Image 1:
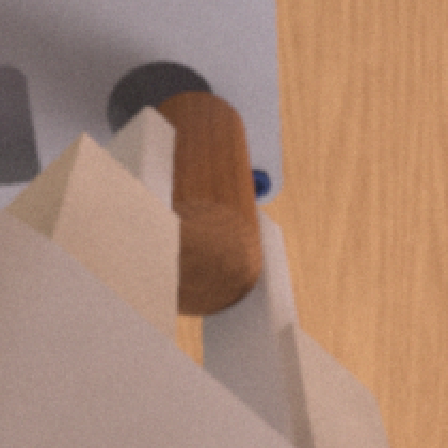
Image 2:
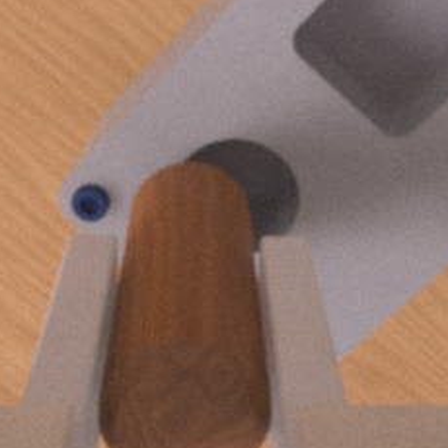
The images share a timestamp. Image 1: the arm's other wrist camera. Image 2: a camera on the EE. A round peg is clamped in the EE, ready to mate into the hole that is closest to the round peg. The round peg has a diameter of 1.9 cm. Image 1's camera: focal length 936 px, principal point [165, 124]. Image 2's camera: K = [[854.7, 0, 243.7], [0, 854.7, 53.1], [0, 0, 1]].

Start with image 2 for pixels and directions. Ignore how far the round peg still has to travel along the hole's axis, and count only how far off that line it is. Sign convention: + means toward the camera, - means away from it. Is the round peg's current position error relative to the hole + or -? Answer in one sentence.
The error is -.

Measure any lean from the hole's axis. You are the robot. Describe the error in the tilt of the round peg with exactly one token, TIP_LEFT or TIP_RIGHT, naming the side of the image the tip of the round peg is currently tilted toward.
TIP_LEFT

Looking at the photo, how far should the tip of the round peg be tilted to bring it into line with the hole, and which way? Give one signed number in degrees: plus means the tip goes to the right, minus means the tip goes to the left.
6°

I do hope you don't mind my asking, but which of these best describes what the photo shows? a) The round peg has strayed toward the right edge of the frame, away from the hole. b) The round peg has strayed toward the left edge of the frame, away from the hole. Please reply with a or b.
b

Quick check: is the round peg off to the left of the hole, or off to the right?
It's off to the left.
